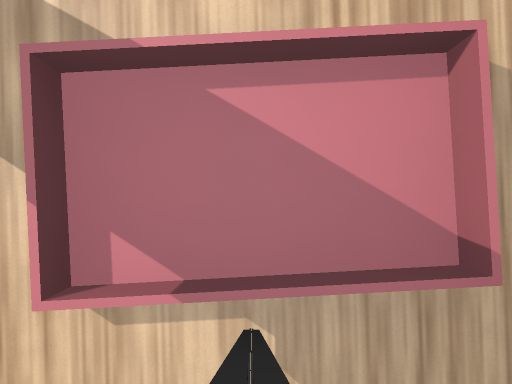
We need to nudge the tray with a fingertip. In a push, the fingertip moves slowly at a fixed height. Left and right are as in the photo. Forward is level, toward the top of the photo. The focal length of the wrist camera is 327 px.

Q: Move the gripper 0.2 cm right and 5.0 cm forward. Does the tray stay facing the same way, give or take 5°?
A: Yes

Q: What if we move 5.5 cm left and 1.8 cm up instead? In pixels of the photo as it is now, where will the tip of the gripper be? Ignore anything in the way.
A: (109, 363)
